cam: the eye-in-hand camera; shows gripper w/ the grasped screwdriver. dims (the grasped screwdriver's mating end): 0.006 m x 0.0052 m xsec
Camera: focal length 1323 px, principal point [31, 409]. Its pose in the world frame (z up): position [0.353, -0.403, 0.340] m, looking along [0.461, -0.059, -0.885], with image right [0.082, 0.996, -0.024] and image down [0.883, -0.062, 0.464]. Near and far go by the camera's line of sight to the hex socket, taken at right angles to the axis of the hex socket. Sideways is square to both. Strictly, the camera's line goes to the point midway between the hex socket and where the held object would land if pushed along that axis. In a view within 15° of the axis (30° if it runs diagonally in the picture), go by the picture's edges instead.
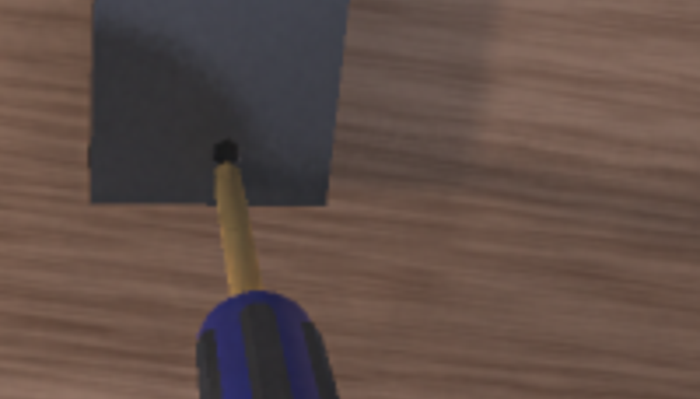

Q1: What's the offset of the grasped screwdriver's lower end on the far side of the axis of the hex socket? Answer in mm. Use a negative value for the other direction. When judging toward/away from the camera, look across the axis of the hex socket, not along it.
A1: 3.2

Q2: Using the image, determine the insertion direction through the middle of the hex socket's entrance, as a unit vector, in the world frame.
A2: [0.00, 0.00, -1.00]

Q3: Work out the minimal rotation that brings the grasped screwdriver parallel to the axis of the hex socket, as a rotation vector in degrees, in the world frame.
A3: [-3, -1, 0]

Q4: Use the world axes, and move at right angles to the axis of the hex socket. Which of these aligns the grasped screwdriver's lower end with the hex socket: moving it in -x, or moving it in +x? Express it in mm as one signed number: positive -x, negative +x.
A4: 3.5

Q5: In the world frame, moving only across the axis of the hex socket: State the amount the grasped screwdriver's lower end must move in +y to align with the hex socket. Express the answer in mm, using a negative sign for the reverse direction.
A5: 0.5

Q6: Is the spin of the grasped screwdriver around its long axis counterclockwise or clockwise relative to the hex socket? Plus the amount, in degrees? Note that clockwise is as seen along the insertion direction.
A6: Unclear from this view: somewhere between 10° clockwise and 21° counterclockwise. A closer look or another angle would help.

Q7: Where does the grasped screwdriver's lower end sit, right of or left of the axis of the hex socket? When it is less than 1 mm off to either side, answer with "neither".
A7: Left

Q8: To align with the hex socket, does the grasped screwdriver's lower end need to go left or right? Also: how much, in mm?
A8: Right, 1.6 mm

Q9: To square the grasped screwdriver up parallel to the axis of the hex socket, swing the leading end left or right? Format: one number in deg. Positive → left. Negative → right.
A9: 3

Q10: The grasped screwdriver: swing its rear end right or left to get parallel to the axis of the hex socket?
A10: Right

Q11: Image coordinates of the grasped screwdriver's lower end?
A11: [226, 174]

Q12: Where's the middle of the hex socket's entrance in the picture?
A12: [227, 154]

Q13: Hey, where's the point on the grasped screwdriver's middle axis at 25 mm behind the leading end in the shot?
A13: [233, 214]

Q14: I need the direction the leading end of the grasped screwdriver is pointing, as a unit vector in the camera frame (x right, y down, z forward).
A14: [0.07, -0.48, 0.88]

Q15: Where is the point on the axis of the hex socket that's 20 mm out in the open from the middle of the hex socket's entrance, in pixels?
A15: [237, 182]

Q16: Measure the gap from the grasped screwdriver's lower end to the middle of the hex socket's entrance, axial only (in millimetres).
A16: 3.6 mm

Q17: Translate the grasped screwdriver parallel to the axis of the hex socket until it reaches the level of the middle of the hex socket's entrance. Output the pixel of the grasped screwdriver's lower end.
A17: [224, 169]
